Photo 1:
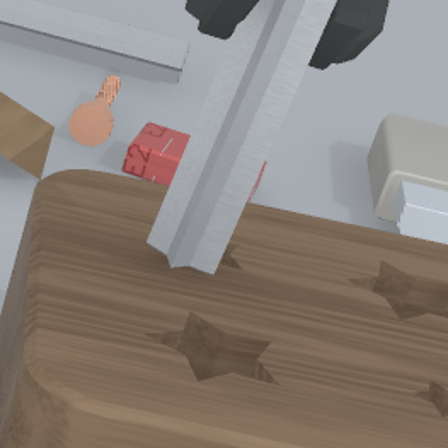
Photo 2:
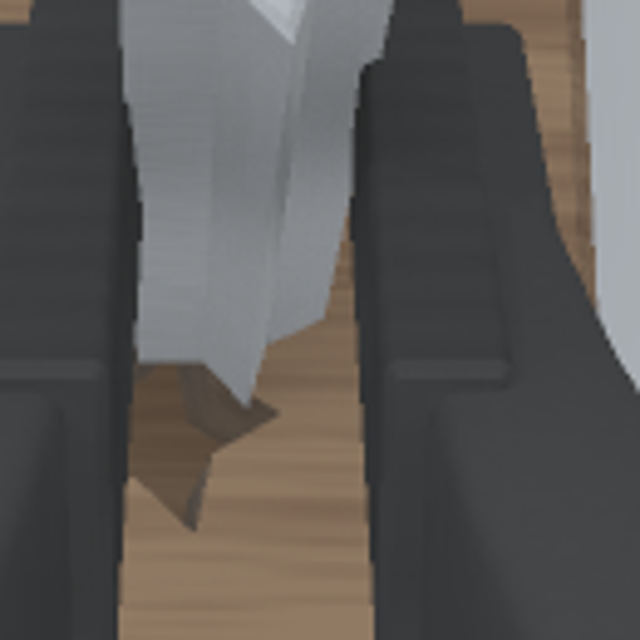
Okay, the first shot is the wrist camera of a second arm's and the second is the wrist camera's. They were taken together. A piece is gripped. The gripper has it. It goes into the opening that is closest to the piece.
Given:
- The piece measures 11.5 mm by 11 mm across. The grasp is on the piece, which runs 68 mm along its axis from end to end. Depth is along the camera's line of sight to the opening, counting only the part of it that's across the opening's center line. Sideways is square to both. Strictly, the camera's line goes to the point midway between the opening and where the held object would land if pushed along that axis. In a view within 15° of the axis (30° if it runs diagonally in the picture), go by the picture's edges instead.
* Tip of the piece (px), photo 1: (182, 256)
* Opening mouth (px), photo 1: (203, 249)
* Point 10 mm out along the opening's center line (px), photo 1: (222, 193)
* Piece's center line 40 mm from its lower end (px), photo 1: (283, 23)
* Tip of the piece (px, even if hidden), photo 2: (223, 311)
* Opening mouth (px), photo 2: (157, 411)
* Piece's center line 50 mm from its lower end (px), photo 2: (243, 44)
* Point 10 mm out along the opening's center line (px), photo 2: (170, 380)
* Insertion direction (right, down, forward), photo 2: [-0.10, 0.38, 0.92]
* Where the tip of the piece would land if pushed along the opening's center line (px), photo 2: (222, 314)
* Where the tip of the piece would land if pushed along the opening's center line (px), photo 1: (181, 261)
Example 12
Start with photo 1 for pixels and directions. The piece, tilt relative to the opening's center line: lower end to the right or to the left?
Left
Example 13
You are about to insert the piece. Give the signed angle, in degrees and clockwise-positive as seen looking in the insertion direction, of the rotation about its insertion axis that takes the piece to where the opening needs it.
-5°
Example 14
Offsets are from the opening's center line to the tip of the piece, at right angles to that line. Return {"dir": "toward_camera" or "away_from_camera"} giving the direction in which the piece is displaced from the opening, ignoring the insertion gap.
{"dir": "toward_camera"}
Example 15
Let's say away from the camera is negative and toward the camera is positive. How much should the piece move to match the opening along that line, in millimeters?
-6.5 mm
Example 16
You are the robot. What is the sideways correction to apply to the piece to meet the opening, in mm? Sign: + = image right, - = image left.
+2.7 mm
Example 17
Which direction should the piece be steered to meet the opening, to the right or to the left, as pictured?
It should be steered to the right.
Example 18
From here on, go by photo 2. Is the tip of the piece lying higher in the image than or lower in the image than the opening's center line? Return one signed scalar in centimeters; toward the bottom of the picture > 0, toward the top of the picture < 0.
-0.59
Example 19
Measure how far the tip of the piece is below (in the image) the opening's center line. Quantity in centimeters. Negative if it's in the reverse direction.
-0.59
